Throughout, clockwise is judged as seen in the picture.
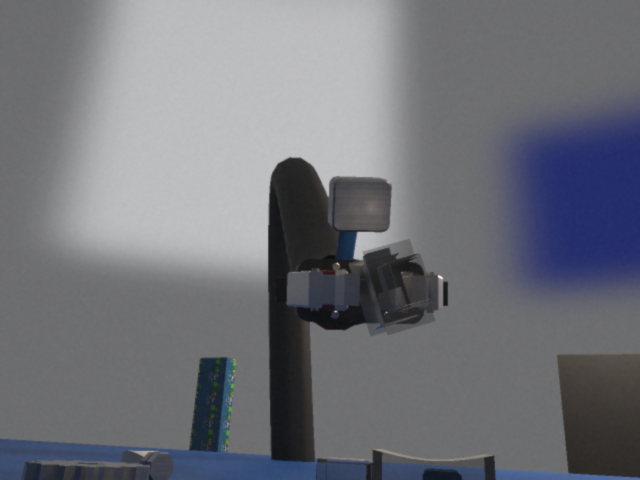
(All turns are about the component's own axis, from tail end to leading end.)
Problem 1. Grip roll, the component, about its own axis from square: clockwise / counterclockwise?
Counterclockwise
